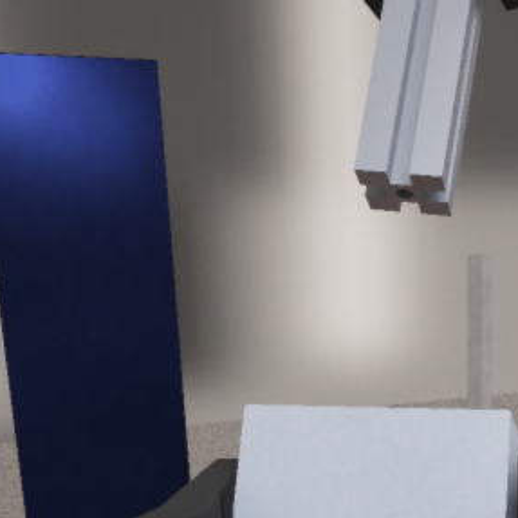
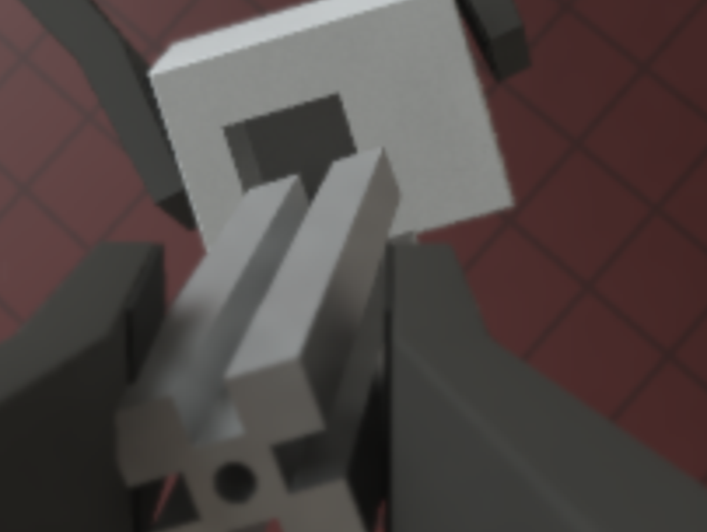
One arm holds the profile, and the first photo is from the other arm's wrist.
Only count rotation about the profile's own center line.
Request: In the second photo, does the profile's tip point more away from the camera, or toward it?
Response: Away

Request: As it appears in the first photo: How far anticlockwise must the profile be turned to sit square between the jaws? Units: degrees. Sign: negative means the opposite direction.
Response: 20

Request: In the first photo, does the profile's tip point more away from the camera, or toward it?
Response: Toward
